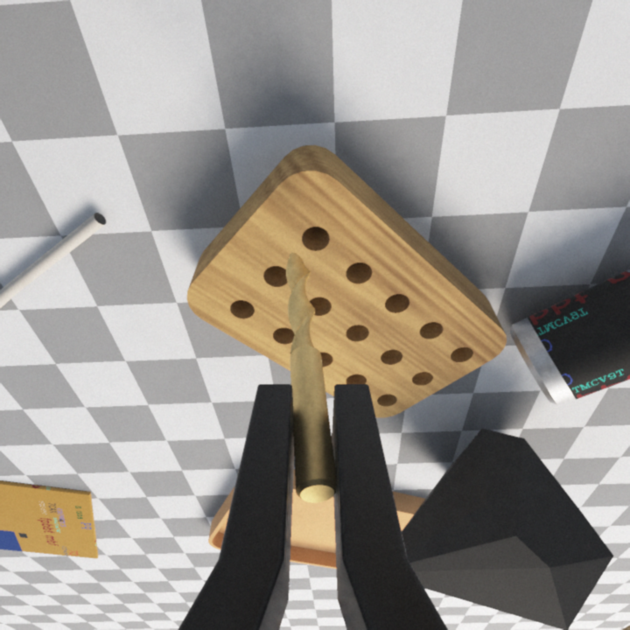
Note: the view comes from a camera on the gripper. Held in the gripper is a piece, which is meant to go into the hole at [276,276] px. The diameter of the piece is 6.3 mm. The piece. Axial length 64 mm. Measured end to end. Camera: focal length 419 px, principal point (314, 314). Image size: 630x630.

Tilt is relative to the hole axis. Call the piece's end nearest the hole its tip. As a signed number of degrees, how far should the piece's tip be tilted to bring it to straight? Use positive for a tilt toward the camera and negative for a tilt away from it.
+2°

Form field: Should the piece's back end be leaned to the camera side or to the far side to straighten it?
The back end should be leaned 2° to the far side.

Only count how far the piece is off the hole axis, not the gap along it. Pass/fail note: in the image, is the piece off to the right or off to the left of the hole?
Off to the right

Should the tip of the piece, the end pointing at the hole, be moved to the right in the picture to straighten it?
Yes

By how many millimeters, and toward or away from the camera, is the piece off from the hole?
15 mm toward the camera.

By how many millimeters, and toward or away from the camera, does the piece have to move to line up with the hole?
15 mm away from the camera.

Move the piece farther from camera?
Yes
